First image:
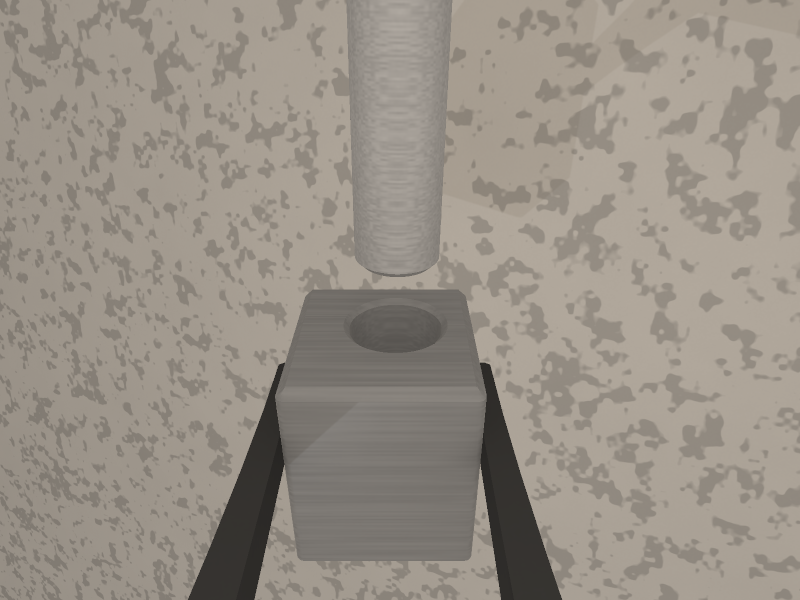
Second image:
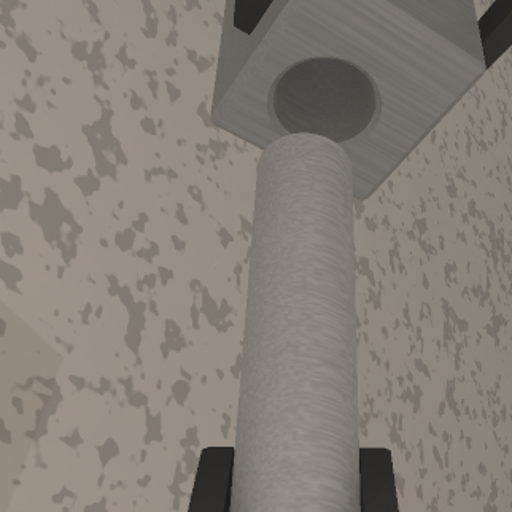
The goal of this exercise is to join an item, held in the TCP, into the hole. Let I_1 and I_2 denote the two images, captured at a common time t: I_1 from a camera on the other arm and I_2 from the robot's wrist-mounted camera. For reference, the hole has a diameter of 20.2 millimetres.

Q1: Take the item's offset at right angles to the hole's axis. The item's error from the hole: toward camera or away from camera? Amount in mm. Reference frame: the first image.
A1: Away from camera, 6 mm.
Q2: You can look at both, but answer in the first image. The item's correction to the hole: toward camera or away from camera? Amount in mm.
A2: Toward camera, 6 mm.
